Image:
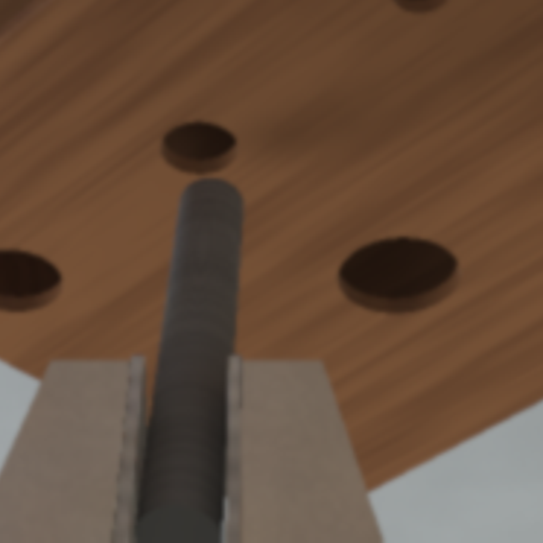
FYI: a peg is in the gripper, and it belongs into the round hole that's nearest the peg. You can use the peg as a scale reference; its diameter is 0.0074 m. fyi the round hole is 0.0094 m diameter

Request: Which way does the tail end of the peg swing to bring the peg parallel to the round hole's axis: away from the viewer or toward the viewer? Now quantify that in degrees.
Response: away, 14 deg
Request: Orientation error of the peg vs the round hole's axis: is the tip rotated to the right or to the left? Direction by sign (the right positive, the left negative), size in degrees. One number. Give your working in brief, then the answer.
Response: Tip at (211, 205)
30 mm back along its center line: (188, 436)
If it were straight, that would be at (204, 492)
The difference has a component of 17.9 px to the left
At about 10.96 px/mm, that's 17.9 / 10.96 = 1.6 mm
Its tail end leans asin(1.6 / 30) = 3° that way, so its tip points to the right
Answer: 3
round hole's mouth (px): (199, 148)
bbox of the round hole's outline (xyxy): [160, 121, 238, 174]
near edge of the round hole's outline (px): (200, 121)
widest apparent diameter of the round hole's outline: 78 px
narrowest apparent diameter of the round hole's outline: 53 px
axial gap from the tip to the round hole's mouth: 7.3 mm
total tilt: 15 deg
